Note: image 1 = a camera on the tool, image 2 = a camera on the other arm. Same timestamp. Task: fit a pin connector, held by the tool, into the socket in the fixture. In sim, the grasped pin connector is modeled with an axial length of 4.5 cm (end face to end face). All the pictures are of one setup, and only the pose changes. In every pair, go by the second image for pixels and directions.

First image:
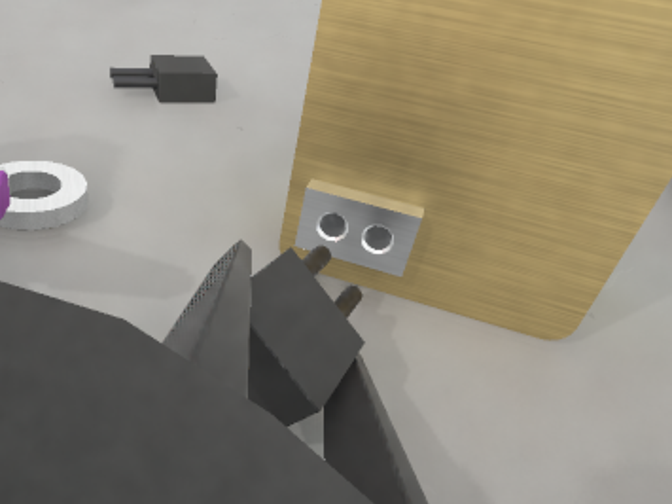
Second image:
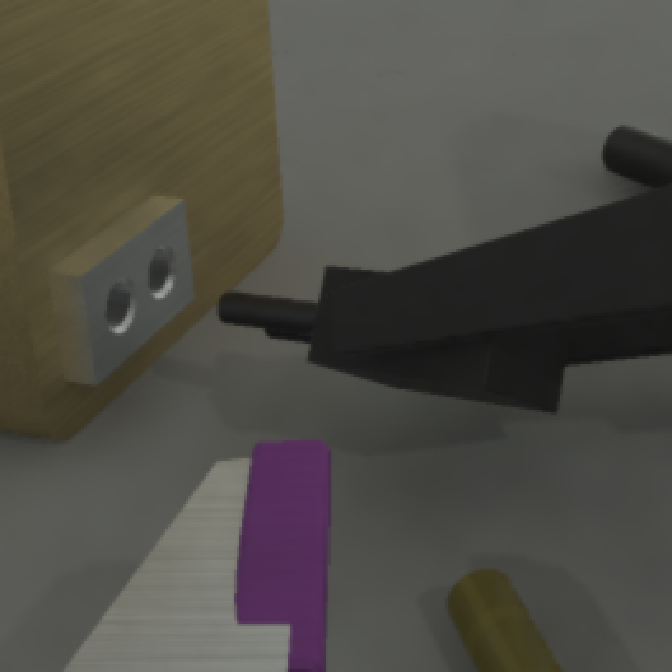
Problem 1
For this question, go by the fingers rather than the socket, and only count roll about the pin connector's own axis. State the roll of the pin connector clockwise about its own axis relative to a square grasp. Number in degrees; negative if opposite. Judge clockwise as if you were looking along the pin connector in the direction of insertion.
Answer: 0
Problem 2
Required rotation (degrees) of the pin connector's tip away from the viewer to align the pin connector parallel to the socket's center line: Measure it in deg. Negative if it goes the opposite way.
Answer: -10

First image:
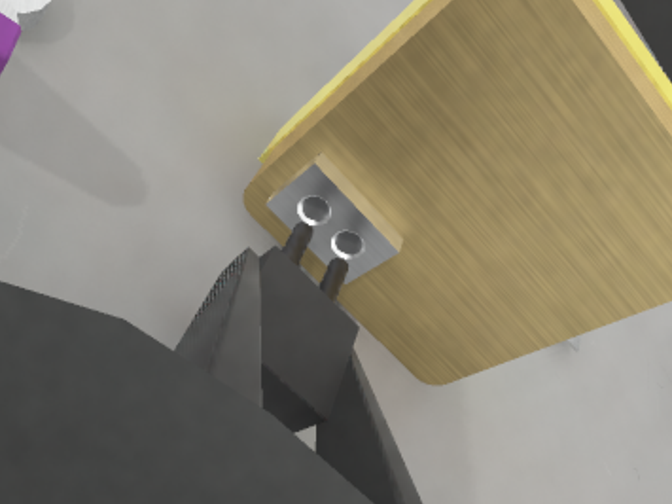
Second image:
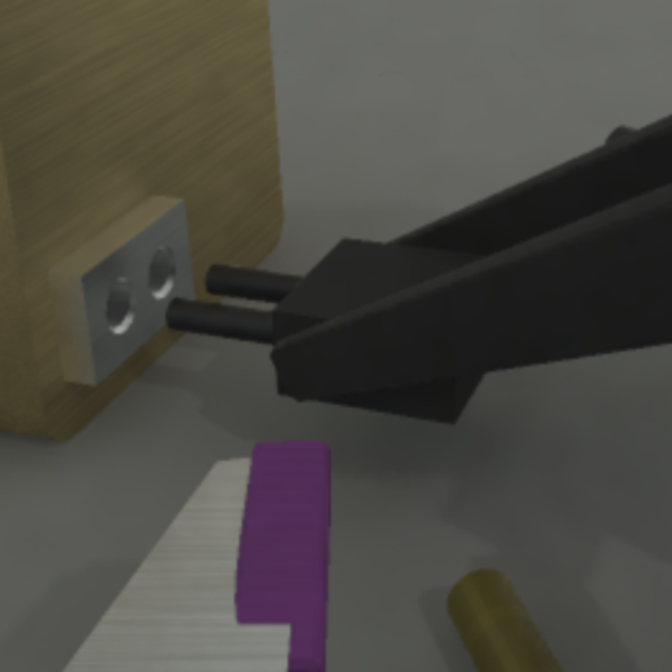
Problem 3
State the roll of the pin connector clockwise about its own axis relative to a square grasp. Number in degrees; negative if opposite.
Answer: 0
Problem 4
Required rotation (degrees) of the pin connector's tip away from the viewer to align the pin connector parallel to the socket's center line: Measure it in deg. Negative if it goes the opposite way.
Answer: 0

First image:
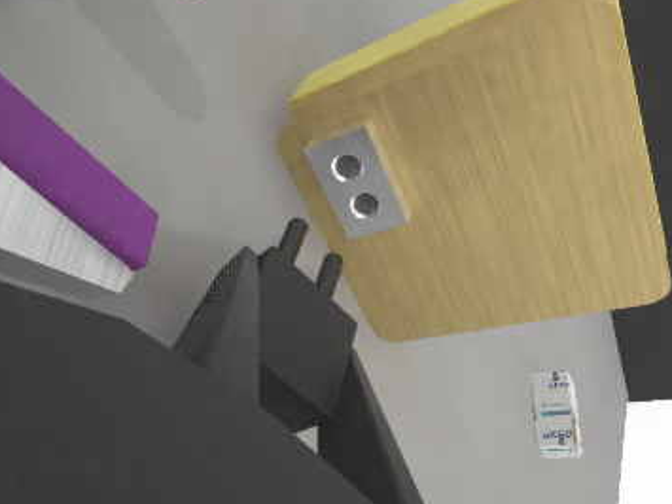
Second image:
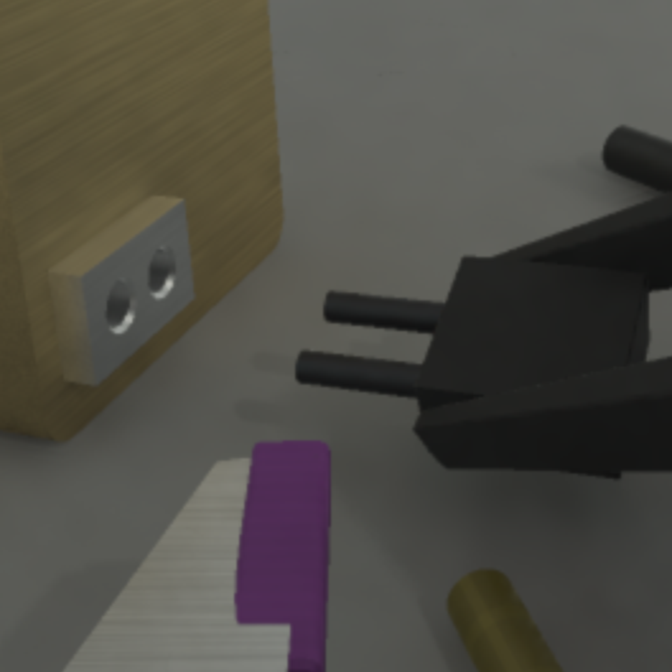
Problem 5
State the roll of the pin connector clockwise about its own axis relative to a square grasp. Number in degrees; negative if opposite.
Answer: 0
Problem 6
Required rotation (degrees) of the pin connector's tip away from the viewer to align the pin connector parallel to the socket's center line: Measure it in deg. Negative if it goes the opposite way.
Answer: 1
